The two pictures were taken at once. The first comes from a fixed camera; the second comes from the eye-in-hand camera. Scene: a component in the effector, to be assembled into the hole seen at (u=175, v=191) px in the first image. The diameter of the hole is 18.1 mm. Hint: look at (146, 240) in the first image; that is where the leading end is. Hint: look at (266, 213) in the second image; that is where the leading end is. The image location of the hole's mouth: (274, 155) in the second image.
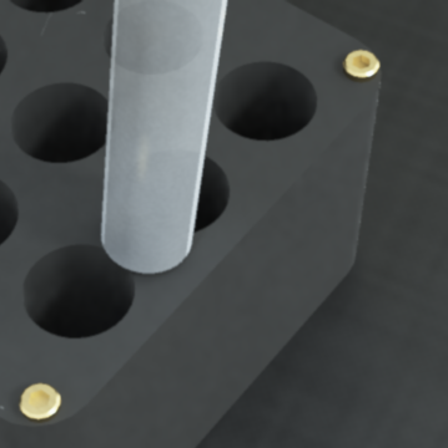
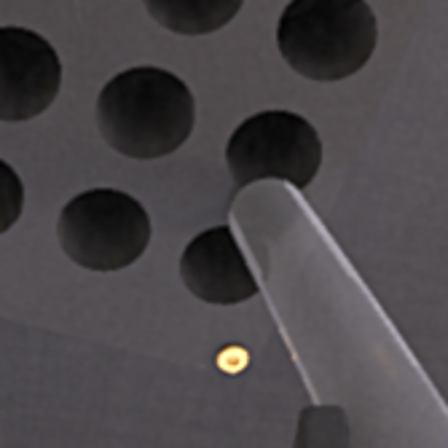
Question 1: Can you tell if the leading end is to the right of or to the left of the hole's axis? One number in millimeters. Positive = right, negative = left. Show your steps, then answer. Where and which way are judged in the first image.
Leading end at (146, 240), hole at (175, 191)
Gap along the axis ≈ 0.9 mm
Pushed straight in, it lands at (146, 243)
Its miss has a component of 32.4 px left
Scale that way ≈ 6.06 px/mm
Offset = 32.4 / 6.06 = 5.3 mm
=> -5.3
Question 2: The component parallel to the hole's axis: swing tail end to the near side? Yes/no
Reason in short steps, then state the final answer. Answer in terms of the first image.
Leading end at (146, 240)
30 mm back along its center line: (159, 112)
If it were straight, that would be at (136, 118)
The difference has a component of 5.0 px to the far side
At about 5.32 px/mm, that's 5.0 / 5.32 = 0.9 mm
Its tail end leans asin(0.9 / 30) = 2° that way, so its leading end points to the near side
=> Yes
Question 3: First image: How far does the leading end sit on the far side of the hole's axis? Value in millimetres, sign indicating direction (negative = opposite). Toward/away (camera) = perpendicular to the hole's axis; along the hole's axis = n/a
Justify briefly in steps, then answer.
The first image: leading end at (146, 240), hole at (175, 191)
The second image: leading end at (266, 213), hole at (274, 155)
Let g be the gap along the axis, d the offset away from the first image's camera, and s the offset to the right in the first image
s ≈ -5.3 mm
In the first image it looks -7.7 mm out along the axis: 0.61 g + 0.79 d + 0.01 s = -7.7
In the second image it looks 9.9 mm out along the axis: 0.4 g - 0.92 d - 0.02 s = 9.9
Solving: g = 0.8 mm, d = -10.3 mm
=> -10.3
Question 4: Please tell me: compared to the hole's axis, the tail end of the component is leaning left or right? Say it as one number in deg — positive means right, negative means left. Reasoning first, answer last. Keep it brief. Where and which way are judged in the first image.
Leading end at (146, 240)
30 mm back along its center line: (159, 112)
If it were straight, that would be at (136, 118)
The difference has a component of 23.3 px right
At about 6.95 px/mm, that's 23.3 / 6.95 = 3.4 mm
Its tail end leans asin(3.4 / 30) = 7° that way, so its leading end points left
=> 7
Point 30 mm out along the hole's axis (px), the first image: (169, 66)
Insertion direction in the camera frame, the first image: [0.03, 0.50, 0.86]
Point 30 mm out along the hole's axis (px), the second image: (300, 227)
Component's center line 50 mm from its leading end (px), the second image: (342, 342)
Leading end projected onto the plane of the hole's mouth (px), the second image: (265, 211)
